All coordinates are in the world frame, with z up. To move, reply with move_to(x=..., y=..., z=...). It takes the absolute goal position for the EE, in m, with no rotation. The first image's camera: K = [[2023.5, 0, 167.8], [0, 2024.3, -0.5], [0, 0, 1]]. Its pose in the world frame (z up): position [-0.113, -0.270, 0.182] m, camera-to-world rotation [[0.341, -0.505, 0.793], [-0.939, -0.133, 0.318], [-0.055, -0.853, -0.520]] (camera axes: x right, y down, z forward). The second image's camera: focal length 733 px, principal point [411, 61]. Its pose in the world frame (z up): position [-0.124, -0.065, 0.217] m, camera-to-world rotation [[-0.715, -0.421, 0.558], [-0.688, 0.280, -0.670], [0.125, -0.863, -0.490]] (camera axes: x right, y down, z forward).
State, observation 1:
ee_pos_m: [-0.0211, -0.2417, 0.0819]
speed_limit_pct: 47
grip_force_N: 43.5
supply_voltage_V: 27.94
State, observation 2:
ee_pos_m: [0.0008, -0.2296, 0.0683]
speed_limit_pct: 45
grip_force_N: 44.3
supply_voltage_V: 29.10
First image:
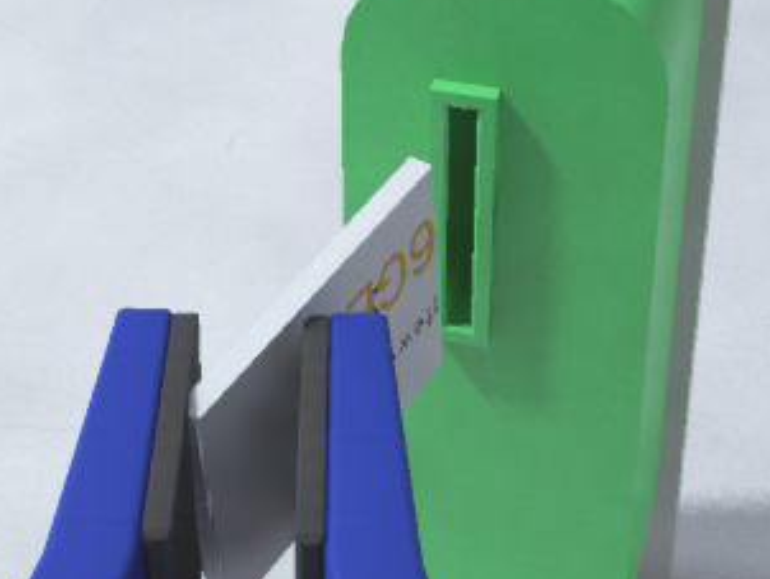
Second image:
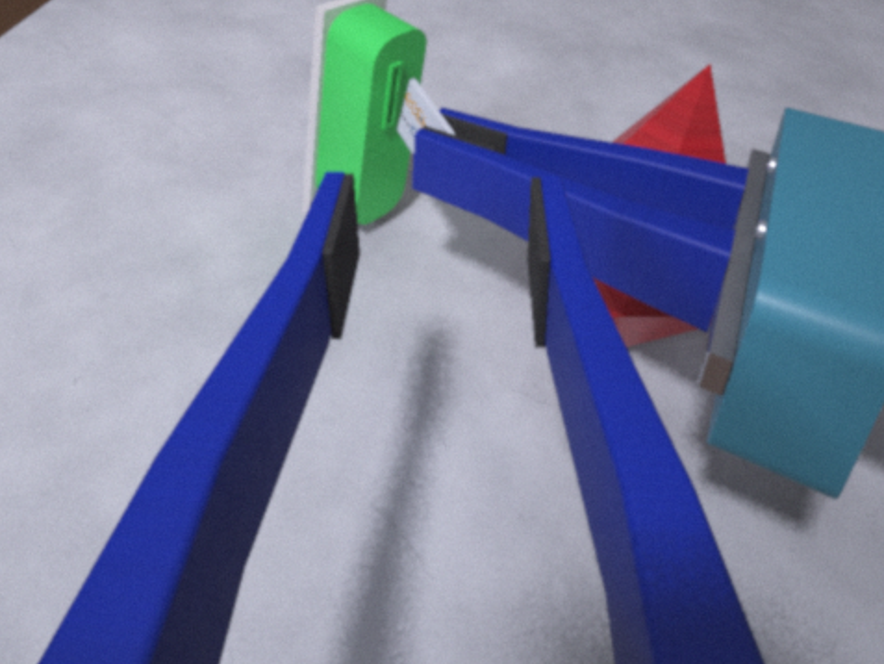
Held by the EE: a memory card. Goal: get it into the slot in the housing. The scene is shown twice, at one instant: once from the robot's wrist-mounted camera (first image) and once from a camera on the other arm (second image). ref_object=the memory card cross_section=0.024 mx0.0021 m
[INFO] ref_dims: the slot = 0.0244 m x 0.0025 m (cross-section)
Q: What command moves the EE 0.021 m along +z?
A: move_to(x=0.0008, y=-0.2296, z=0.0893)

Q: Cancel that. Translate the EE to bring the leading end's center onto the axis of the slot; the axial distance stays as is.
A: move_to(x=0.0008, y=-0.2307, z=0.0674)
